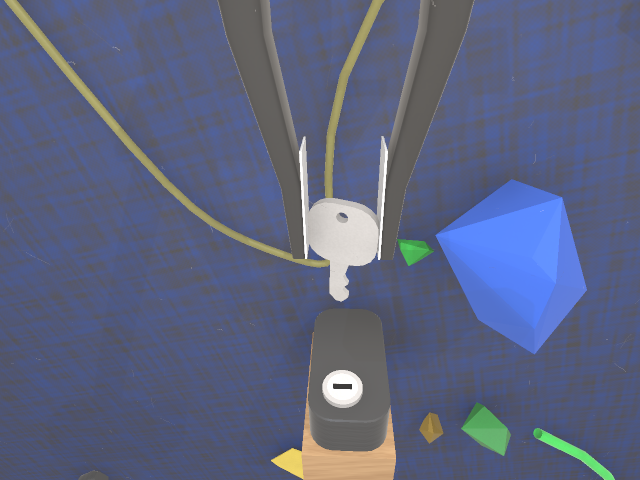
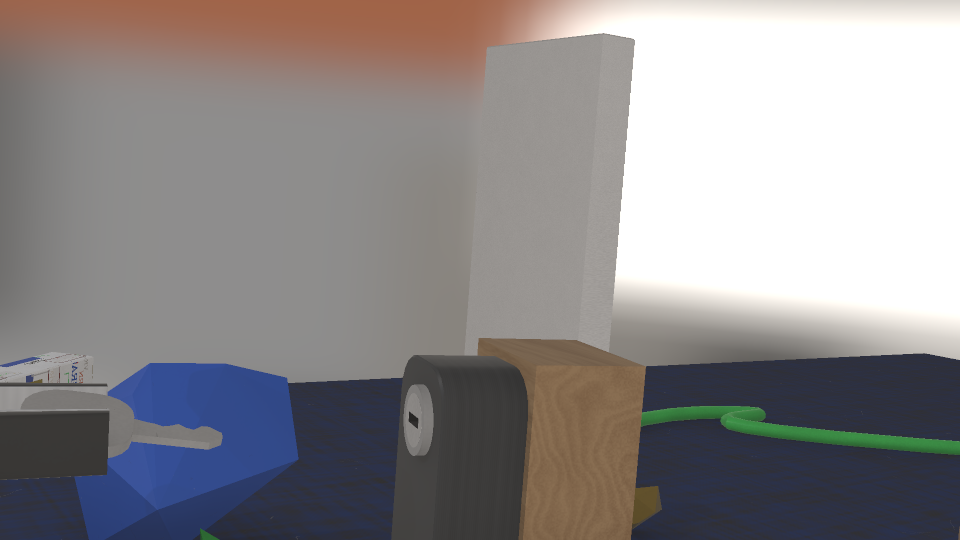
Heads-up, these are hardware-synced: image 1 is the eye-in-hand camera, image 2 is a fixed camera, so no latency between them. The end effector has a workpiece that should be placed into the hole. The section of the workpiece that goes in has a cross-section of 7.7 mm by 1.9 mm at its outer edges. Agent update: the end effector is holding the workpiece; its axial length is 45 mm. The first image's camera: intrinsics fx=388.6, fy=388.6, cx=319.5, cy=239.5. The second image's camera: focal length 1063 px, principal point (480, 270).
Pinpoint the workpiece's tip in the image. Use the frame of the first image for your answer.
(339, 299)

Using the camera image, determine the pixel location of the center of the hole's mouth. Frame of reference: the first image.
(342, 386)

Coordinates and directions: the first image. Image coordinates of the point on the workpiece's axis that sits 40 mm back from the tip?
(343, 214)

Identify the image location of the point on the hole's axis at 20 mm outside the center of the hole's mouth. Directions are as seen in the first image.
(342, 355)

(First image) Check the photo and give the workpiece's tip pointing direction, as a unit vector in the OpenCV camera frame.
[0.00, 0.77, 0.64]

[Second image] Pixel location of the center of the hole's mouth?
(413, 420)

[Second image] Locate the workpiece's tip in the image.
(221, 439)

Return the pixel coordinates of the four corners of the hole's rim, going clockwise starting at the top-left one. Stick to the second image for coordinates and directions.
(409, 411), (418, 418), (418, 429), (408, 421)

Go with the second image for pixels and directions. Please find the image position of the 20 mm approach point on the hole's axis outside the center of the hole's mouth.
(335, 420)

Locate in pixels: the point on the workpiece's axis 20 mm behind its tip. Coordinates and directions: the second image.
(133, 429)

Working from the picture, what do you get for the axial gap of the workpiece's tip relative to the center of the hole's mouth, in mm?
47.5 mm

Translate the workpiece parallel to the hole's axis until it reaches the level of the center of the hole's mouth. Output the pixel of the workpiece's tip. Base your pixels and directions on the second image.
(414, 436)

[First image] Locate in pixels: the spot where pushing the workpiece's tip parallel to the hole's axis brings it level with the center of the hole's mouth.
(339, 379)

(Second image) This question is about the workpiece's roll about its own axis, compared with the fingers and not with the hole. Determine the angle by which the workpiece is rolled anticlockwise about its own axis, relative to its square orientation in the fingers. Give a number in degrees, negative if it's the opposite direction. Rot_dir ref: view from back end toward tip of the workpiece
-17

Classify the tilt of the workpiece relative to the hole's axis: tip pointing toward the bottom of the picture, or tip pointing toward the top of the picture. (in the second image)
down

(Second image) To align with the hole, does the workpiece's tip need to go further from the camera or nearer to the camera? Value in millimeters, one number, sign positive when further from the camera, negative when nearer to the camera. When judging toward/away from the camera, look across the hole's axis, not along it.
0.5

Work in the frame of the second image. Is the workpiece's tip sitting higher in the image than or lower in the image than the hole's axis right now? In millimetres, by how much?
lower, 4.1 mm

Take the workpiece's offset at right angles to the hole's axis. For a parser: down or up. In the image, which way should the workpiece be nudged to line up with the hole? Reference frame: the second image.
up

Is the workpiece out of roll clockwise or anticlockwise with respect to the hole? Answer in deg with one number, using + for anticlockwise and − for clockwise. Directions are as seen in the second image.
-17

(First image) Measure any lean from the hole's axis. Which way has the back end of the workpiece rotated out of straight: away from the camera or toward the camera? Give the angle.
Toward the camera, 7°

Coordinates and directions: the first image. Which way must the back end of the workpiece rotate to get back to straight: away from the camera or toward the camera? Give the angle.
Away from the camera, 7°
